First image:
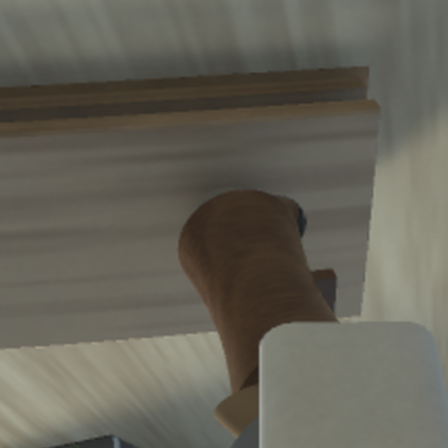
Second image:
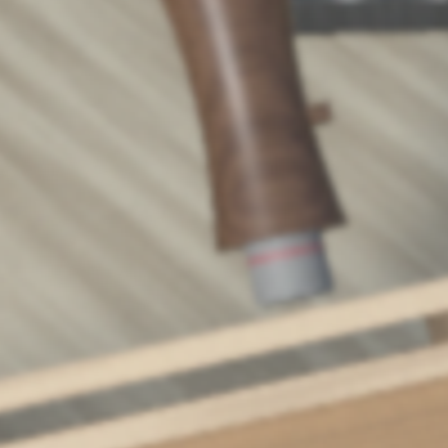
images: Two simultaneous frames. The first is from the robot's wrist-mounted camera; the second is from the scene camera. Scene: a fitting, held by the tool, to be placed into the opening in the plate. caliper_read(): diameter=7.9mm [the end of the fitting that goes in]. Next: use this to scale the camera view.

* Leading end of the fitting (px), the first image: [226, 215]
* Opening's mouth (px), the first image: [270, 227]
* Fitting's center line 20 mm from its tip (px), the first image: [269, 313]
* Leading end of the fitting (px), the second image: [296, 299]
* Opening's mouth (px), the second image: [357, 299]
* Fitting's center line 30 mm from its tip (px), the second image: [228, 6]
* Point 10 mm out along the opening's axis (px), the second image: [333, 201]
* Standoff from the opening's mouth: 1.4 mm
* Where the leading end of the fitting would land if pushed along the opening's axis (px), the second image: [299, 312]
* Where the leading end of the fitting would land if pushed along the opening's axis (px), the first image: [224, 209]

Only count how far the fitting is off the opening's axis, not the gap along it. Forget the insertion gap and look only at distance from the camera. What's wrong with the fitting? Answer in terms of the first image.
Too close to the camera.

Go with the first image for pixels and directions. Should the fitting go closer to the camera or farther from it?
Farther

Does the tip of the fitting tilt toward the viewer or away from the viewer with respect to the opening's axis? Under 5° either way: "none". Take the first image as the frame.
none

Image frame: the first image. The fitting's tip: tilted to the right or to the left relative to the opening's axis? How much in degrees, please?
Left, 1.4°

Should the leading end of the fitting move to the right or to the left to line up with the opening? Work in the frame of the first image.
Right

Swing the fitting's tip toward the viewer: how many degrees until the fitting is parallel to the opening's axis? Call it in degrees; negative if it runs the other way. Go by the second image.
-1.8

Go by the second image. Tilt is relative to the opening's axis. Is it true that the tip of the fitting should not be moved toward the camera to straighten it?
Yes
